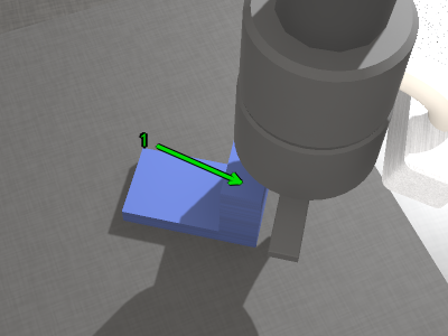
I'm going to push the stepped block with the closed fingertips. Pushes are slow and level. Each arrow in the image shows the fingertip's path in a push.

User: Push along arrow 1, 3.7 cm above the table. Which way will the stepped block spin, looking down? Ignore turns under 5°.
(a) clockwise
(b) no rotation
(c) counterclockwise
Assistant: b

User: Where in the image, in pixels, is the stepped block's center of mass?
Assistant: [223, 189]

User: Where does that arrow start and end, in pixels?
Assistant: From [158, 146] to [239, 182]
